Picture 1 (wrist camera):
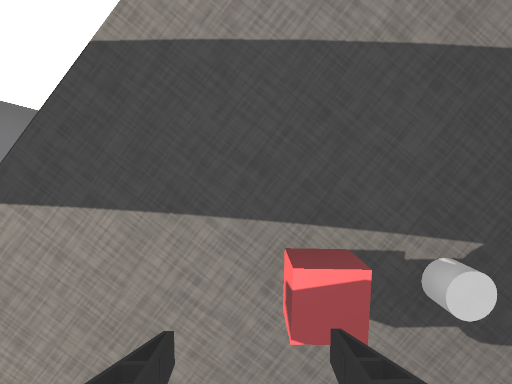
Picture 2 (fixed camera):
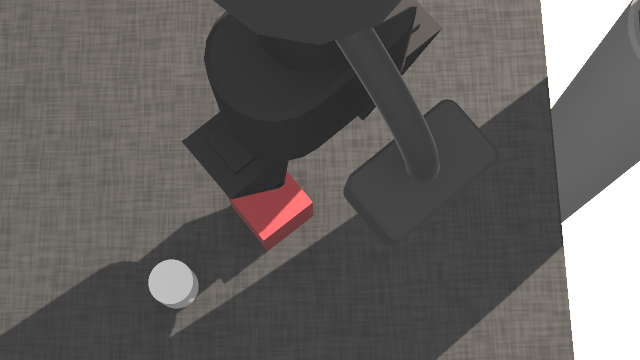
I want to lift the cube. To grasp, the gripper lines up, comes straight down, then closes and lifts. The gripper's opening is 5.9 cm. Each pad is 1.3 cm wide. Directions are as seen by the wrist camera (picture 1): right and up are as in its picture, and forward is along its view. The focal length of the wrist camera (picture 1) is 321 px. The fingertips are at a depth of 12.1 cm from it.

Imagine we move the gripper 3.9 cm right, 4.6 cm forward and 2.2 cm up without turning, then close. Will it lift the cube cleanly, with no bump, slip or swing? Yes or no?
Yes

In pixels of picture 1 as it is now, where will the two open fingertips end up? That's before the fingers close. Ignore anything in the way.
(272, 262) and (384, 261)

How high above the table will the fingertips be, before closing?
2.4 cm

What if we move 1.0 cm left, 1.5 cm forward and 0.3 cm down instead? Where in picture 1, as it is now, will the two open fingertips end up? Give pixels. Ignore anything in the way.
(159, 337) and (297, 335)

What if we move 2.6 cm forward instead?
(188, 320) and (317, 318)
